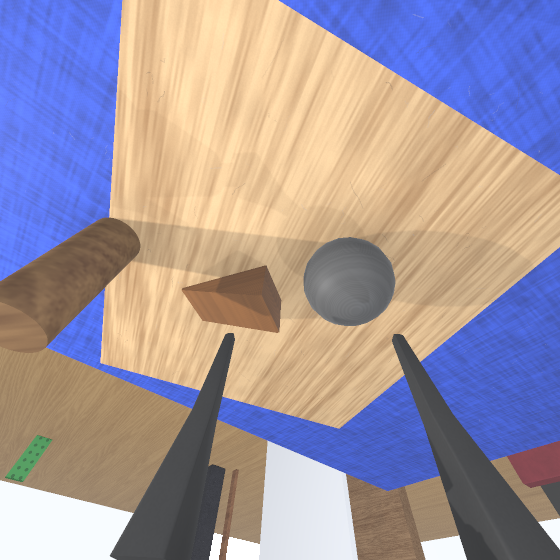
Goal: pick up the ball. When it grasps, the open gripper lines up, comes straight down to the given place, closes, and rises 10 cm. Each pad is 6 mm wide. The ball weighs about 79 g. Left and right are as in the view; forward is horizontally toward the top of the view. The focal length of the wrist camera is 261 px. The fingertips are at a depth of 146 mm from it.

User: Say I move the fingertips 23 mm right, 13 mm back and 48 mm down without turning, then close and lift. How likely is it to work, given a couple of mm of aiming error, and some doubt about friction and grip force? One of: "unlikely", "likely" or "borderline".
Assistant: borderline

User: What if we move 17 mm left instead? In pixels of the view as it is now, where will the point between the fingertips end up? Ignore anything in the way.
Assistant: (281, 335)

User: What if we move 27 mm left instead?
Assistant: (264, 335)
